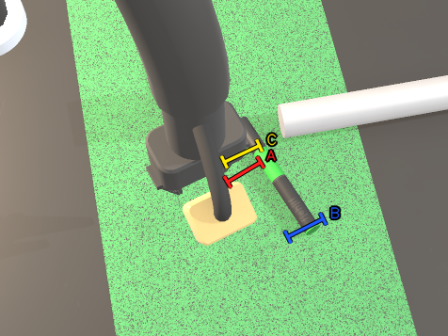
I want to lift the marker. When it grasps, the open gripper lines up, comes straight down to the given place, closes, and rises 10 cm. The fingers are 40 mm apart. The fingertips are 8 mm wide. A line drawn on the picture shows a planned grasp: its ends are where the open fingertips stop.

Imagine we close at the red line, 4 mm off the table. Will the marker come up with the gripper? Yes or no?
No
